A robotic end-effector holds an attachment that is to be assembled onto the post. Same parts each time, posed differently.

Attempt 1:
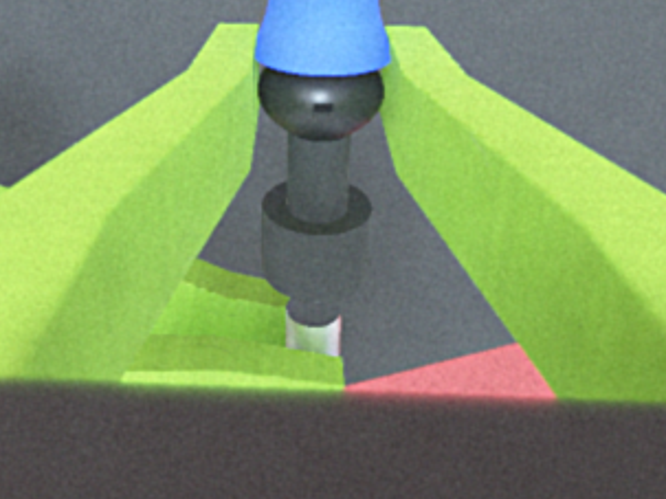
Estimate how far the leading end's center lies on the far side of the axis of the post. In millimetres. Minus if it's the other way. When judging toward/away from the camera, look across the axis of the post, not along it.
0.0
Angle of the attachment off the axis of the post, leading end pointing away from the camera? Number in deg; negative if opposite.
0
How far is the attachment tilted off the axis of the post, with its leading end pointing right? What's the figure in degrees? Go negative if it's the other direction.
0

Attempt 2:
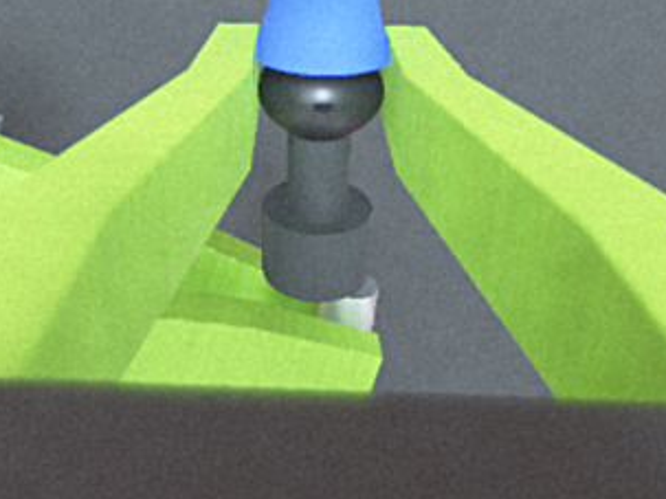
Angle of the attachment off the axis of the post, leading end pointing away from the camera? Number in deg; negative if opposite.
7
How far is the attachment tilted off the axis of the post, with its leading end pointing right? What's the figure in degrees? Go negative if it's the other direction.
5

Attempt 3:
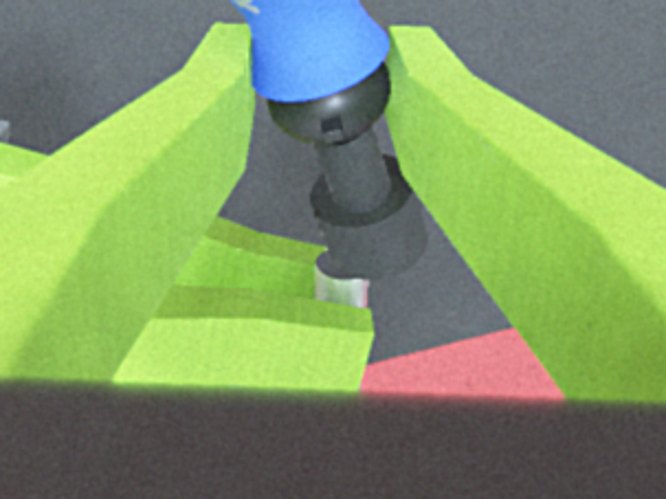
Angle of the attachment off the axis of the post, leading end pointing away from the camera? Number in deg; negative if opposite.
13
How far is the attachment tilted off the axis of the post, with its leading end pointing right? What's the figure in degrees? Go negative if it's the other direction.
16

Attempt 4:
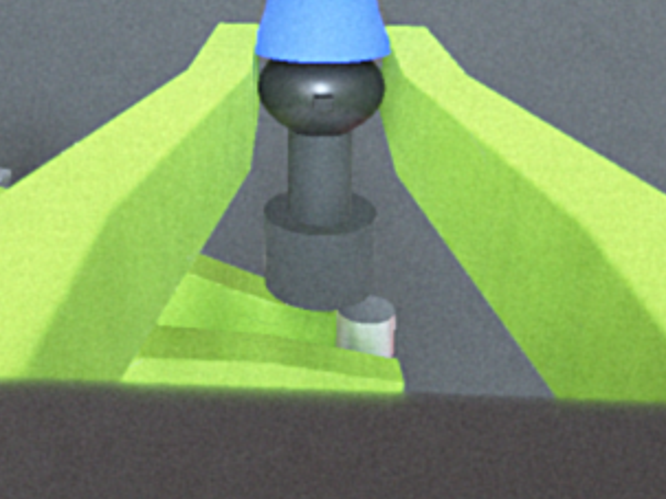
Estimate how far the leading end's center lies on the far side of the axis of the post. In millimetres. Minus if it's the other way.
-2.0
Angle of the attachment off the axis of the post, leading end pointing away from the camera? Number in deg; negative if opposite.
3
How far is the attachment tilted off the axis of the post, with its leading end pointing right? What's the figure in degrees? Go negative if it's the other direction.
1
